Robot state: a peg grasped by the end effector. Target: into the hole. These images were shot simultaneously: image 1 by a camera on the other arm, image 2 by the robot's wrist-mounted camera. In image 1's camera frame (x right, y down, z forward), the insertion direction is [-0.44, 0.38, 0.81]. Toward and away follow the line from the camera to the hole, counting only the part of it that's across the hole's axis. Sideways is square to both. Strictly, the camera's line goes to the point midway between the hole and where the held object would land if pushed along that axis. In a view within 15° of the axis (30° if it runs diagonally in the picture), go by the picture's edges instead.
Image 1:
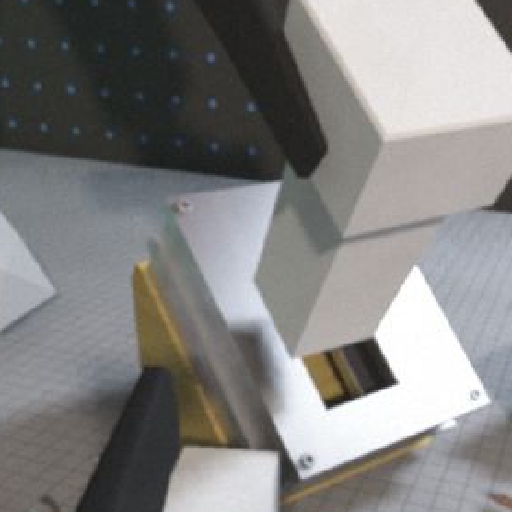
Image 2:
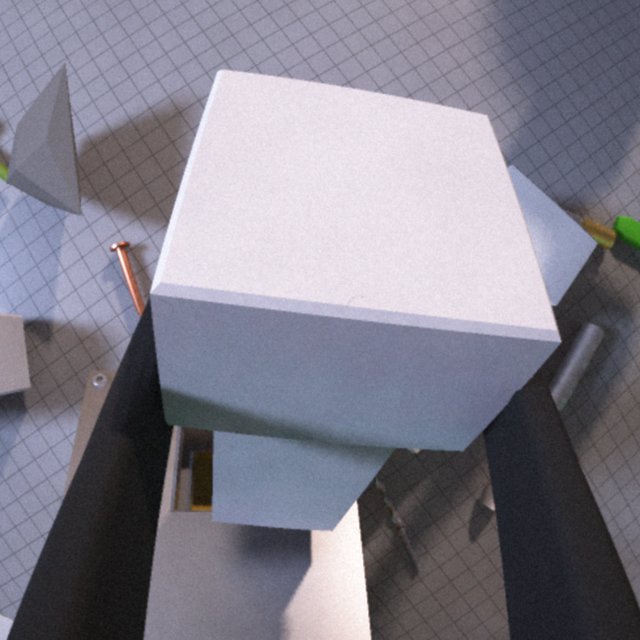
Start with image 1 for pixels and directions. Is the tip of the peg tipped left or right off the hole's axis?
Right

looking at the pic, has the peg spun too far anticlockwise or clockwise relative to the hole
clockwise
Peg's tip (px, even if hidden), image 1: (313, 310)
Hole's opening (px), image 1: (343, 354)
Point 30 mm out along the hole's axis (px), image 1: (379, 318)
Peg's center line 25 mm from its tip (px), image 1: (330, 270)
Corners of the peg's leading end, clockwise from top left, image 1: (256, 284), (333, 266), (370, 336), (291, 358)
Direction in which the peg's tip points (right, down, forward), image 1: [-0.27, 0.43, 0.86]
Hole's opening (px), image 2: (229, 460)
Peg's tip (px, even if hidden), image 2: (275, 473)
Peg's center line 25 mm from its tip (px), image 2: (285, 441)
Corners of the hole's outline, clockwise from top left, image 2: (181, 416), (282, 414), (285, 508), (173, 509)
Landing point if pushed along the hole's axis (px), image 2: (278, 497)
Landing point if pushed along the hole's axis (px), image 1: (294, 333)

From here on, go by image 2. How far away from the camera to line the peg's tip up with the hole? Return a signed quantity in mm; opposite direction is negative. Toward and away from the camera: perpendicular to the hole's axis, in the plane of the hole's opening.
+16.8
